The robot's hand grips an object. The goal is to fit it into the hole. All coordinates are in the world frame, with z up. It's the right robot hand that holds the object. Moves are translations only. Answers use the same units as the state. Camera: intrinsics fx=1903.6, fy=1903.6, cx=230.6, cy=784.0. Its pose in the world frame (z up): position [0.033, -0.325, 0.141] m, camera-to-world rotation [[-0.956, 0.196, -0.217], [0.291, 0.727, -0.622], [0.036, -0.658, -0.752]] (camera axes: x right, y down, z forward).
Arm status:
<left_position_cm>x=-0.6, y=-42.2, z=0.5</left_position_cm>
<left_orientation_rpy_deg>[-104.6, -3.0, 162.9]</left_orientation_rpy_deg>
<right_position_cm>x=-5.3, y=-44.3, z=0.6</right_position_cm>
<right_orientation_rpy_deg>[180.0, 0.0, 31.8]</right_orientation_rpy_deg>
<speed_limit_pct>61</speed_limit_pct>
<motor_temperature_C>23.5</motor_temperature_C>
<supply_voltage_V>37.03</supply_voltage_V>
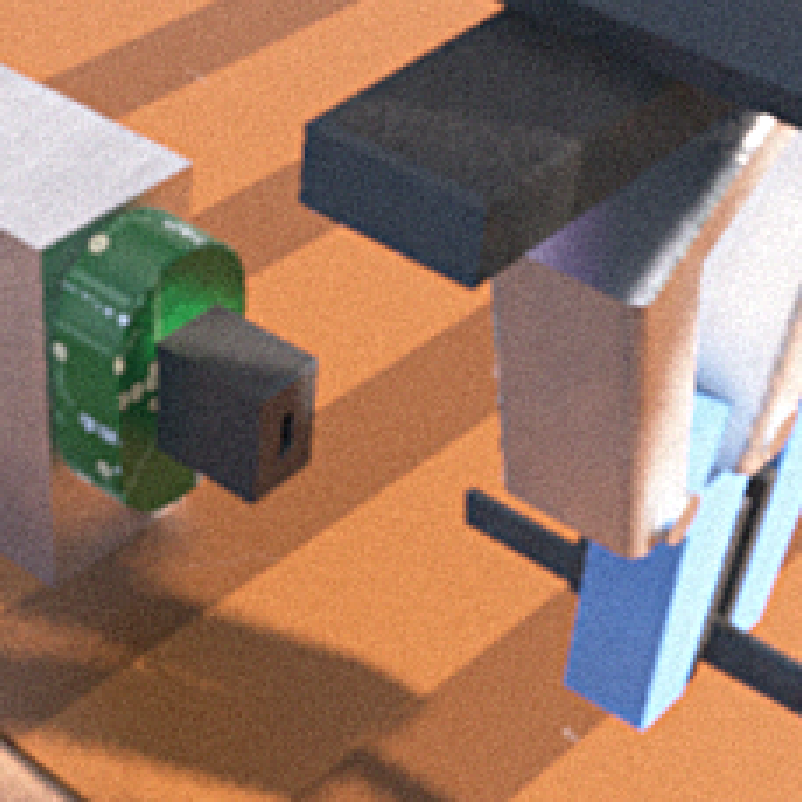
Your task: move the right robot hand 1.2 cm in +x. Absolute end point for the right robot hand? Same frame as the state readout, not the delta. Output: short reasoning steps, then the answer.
Now at x=-5.3, y=-44.3, z=0.6
Move by x=1.2, y=0.0, z=0.0
x: -5.3 + 1.2 = -4.1
y: -44.3 + 0.0 = -44.3
z: 0.6 + 0.0 = 0.6
So: x=-4.1, y=-44.3, z=0.6
